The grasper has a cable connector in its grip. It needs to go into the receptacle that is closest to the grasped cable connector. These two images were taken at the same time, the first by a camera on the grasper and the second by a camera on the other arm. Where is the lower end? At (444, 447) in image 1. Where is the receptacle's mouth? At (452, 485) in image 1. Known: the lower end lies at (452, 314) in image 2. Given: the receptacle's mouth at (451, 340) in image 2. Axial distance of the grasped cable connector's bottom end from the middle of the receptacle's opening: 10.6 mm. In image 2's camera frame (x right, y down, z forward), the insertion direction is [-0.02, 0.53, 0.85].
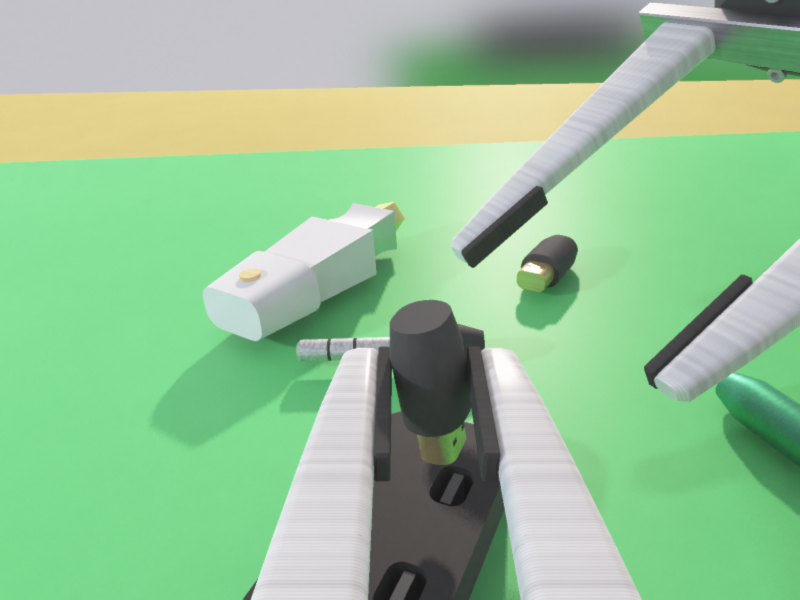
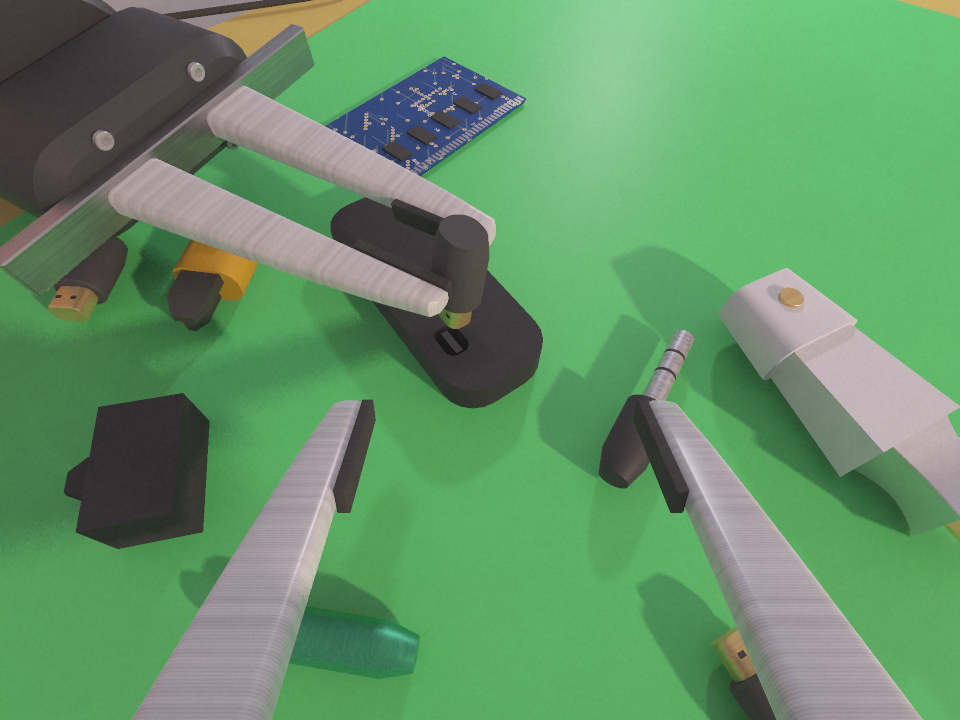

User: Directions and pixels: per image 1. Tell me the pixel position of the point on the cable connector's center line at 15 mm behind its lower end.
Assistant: (432, 384)
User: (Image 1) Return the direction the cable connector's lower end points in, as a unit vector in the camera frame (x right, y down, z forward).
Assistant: [0.17, 0.88, 0.44]
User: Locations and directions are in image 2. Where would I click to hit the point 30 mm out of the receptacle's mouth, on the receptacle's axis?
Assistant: (448, 271)
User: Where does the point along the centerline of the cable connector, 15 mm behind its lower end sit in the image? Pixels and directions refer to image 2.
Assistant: (457, 276)
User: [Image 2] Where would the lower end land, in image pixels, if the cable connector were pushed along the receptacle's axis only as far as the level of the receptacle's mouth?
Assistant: (453, 336)
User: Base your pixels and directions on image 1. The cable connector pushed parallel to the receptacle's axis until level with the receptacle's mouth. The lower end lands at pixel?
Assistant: (445, 486)
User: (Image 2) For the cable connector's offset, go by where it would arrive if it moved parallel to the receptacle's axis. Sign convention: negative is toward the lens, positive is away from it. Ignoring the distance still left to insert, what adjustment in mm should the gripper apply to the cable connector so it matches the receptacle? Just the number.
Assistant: -1.3
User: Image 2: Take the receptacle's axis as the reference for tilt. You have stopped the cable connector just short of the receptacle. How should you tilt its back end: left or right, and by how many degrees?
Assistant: Left, 6°
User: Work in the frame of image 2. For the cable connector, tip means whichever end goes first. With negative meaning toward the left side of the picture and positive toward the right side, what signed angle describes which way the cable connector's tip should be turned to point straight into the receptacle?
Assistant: +6°
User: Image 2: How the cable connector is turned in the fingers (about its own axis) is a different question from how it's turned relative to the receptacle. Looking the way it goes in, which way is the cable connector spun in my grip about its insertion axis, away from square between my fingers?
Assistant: Clockwise
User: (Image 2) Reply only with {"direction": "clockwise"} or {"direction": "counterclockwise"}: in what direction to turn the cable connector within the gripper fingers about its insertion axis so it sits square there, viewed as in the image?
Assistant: {"direction": "counterclockwise"}
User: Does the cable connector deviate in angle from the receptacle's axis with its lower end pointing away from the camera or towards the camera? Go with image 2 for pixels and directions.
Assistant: towards
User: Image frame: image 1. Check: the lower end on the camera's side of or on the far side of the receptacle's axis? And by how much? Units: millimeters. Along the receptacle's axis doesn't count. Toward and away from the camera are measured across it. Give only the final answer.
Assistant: 0.3 mm to the camera's side
